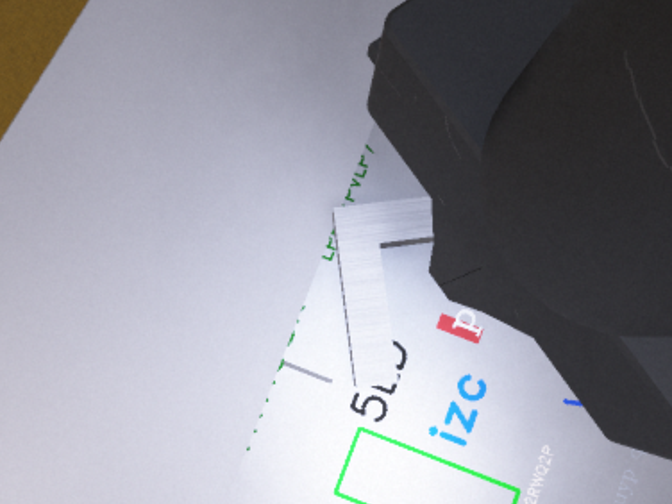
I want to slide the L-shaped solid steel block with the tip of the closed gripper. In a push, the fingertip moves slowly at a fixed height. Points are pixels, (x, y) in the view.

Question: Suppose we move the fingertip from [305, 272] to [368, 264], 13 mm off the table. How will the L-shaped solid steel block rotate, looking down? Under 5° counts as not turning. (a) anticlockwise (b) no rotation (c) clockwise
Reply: b
